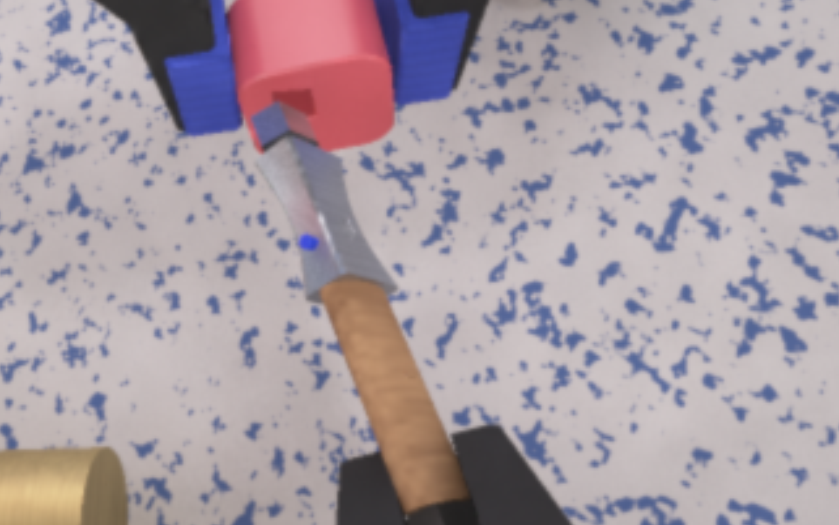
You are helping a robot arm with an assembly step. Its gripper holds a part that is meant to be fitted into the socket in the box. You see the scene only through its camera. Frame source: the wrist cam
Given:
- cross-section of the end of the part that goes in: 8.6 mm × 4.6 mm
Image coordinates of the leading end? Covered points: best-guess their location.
(280, 115)

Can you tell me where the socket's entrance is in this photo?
(294, 107)

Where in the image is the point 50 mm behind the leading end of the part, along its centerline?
(423, 462)

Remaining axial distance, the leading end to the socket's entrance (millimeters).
3.6 mm

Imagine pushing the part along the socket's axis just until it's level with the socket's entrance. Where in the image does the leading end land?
(276, 95)

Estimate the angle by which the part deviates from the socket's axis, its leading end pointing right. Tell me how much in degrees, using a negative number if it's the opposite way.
-11

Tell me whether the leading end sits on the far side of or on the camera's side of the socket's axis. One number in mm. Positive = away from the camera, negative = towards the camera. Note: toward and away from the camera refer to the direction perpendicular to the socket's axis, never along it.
-3.9

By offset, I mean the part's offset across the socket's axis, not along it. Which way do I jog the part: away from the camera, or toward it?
away

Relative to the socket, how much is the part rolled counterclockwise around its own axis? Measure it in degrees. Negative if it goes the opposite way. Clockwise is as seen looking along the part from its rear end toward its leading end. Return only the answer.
+31

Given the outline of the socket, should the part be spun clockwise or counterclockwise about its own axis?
clockwise

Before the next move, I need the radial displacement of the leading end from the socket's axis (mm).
4.6 mm
